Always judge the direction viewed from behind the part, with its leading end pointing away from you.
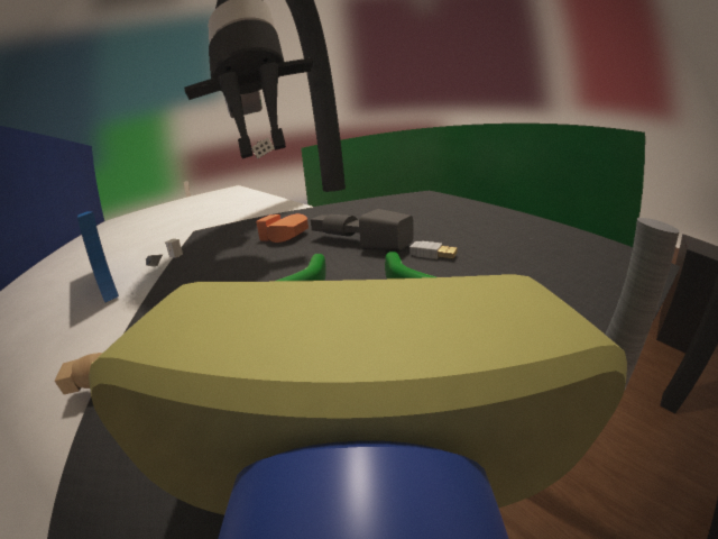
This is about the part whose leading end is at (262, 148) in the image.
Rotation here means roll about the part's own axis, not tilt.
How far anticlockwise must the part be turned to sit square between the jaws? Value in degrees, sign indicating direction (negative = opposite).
17
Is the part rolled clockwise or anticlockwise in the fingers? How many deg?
17° clockwise
